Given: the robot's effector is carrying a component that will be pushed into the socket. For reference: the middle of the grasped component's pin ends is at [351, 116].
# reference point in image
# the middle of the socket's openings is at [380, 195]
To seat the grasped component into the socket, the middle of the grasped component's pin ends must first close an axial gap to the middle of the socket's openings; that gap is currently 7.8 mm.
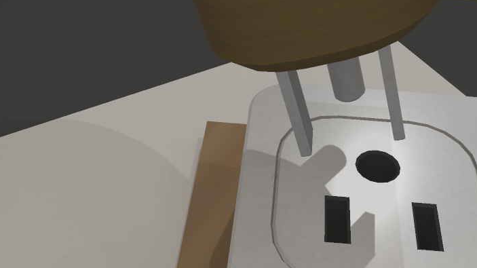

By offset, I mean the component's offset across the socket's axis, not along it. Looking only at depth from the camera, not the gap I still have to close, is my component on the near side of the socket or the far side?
It's on the far side.

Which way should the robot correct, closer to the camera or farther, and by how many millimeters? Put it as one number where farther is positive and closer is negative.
-7 mm

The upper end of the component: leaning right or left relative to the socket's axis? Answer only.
left

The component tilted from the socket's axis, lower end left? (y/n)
no

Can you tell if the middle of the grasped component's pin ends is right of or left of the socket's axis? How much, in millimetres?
left, 7 mm

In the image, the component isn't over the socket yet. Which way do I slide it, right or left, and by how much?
Right, 7 mm

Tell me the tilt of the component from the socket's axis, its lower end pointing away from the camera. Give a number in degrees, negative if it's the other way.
-4.5

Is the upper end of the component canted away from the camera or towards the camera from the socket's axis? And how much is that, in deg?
away, 4.5°
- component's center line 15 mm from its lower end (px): [329, 22]
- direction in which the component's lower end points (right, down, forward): [0.28, 0.75, 0.60]
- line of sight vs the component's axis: 57.2°
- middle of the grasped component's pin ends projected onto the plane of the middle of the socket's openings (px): [343, 153]
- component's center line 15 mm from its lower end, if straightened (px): [368, 27]
